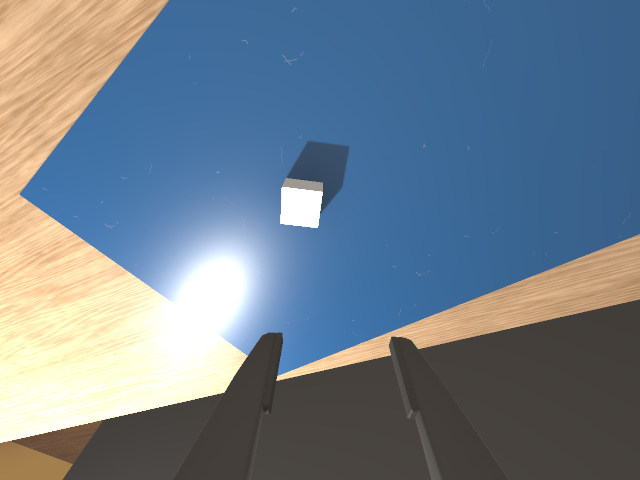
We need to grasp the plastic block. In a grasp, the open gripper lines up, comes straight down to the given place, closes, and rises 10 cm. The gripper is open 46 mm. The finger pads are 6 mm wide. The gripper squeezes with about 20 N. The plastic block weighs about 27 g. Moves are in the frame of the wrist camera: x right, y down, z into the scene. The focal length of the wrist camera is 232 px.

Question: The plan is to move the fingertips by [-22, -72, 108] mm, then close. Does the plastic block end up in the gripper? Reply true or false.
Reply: true
